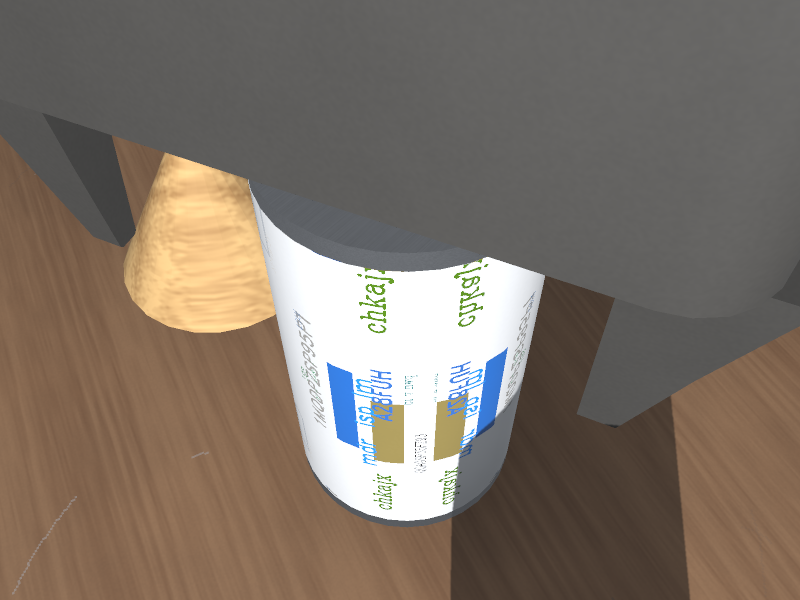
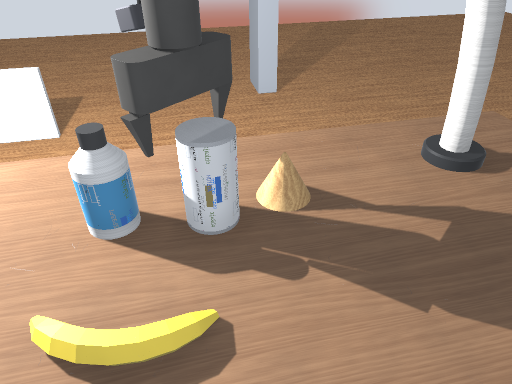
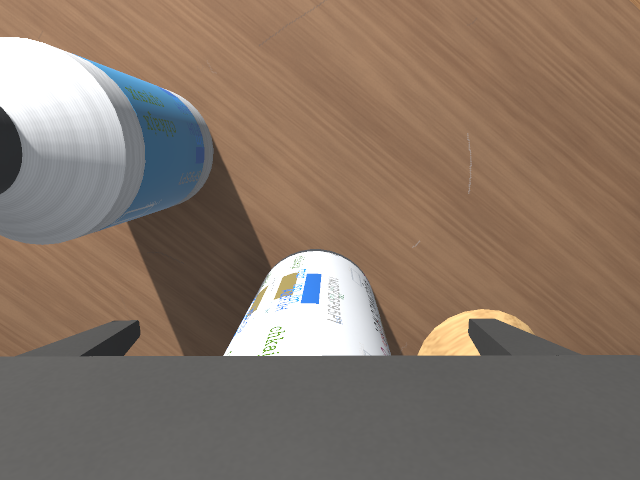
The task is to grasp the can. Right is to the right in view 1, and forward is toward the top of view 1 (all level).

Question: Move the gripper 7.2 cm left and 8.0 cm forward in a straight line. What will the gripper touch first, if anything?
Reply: The can
